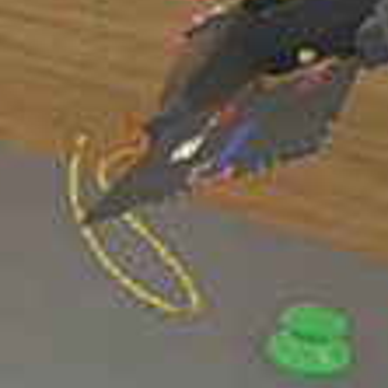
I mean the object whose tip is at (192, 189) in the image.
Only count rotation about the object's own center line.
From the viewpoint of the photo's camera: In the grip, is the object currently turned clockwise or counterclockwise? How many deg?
3.2° clockwise
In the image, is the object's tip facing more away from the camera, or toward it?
toward
